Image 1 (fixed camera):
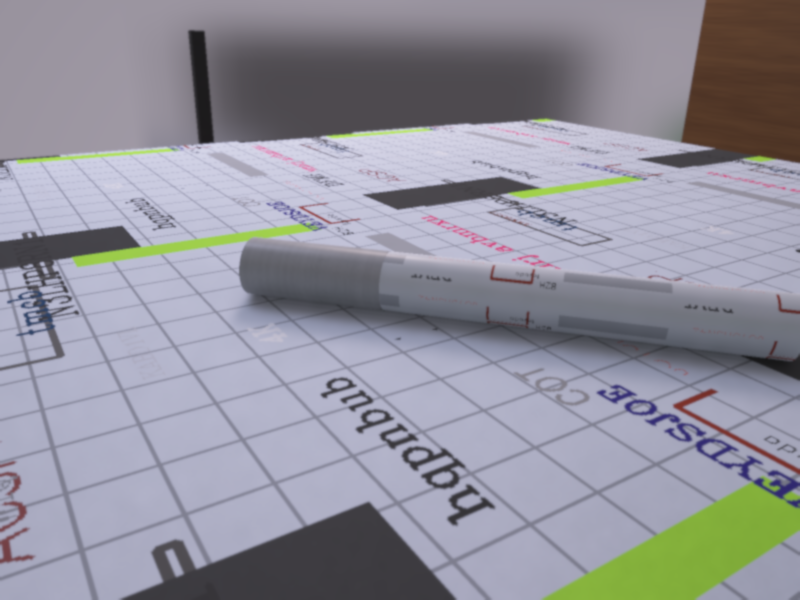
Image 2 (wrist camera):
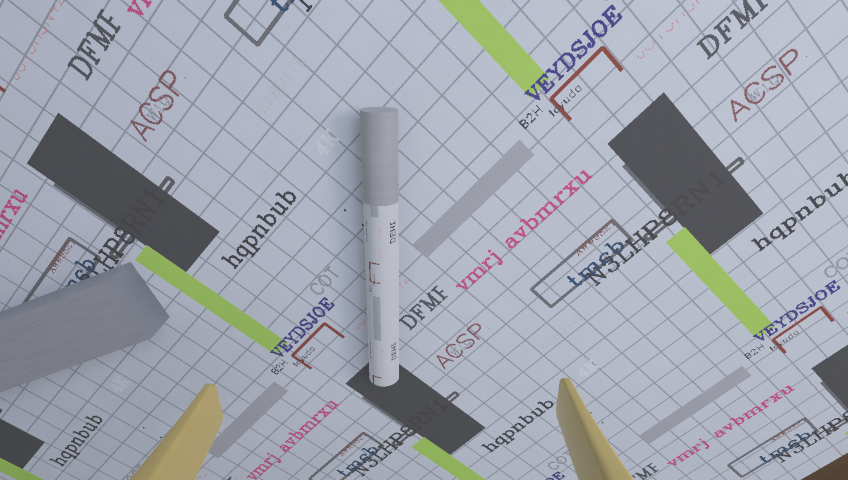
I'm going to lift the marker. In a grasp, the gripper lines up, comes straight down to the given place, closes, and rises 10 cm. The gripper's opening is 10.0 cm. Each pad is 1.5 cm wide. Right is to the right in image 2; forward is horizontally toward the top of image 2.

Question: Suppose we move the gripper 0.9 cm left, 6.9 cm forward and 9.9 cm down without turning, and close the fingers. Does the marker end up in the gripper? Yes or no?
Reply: Yes
